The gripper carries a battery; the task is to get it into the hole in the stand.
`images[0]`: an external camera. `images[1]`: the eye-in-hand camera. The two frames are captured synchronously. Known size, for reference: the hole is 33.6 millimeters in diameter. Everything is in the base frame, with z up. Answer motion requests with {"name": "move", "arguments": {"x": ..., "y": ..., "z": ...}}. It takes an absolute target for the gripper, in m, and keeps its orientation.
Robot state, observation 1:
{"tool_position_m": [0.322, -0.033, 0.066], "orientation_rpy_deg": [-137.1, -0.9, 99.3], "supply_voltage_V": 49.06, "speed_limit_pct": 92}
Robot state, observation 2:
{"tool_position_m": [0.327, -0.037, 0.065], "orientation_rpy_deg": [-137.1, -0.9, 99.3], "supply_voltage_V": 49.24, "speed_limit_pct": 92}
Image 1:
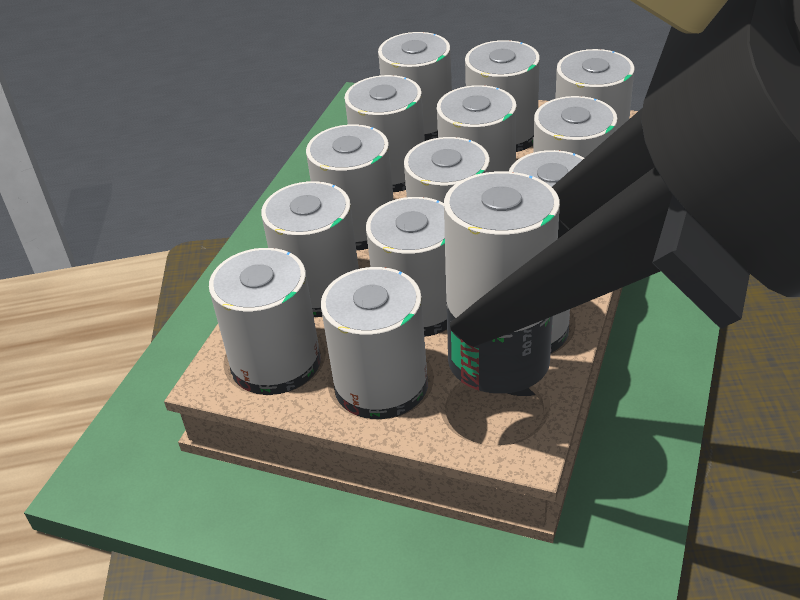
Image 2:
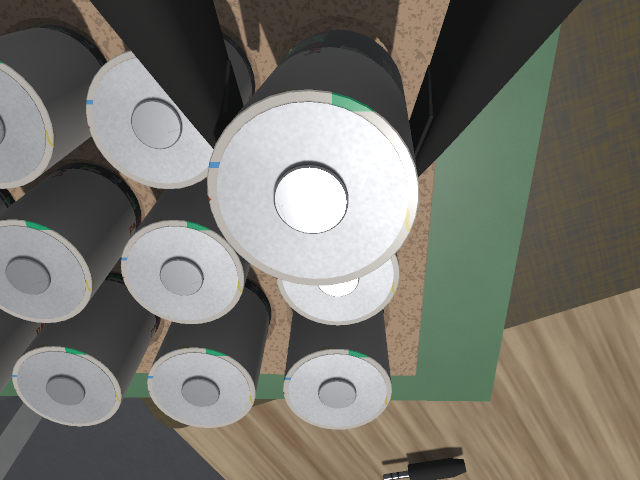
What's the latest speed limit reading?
92%

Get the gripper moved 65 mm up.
{"name": "move", "arguments": {"x": 0.327, "y": -0.037, "z": 0.130}}
